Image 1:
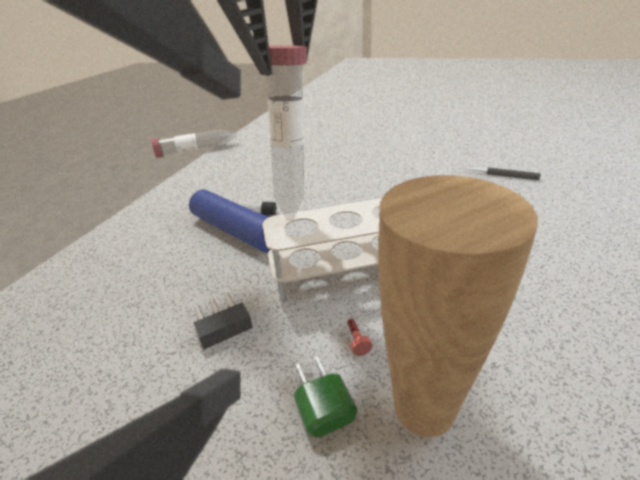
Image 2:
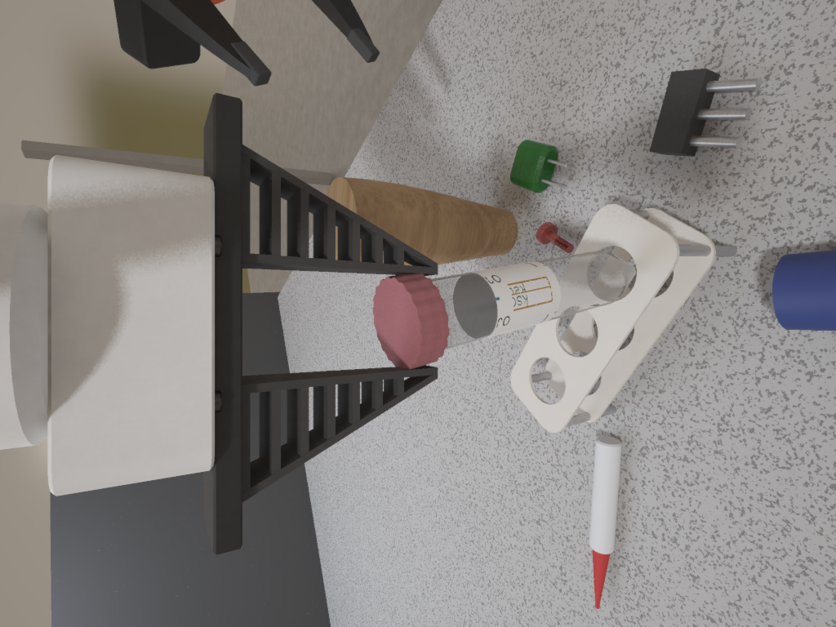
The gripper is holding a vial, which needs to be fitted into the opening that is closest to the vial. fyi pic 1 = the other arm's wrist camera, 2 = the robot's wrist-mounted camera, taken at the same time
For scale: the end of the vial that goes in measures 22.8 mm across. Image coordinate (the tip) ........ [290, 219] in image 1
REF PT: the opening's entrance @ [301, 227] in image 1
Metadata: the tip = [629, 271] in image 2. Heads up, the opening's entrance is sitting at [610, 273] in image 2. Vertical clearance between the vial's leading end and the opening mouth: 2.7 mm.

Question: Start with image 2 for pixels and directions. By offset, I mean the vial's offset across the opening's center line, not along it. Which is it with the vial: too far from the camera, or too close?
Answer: Too close to the camera, 11.4 mm.
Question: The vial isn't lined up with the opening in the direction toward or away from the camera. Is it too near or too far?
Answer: Too near
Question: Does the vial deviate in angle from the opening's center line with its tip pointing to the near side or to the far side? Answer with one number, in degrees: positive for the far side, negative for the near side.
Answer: 0.9
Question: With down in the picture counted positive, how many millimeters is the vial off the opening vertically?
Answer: -0.8 mm
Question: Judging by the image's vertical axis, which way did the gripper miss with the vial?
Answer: Up
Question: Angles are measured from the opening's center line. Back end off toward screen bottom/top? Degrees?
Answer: Toward screen bottom, 6.6°
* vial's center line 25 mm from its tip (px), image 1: [288, 189]
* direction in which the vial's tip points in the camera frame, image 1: [-0.01, 0.88, 0.48]
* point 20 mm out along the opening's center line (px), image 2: [582, 274]
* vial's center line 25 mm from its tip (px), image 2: [594, 279]
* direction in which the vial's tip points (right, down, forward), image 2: [0.83, -0.18, 0.52]
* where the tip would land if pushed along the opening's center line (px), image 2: [633, 271]
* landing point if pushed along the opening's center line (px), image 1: [290, 222]
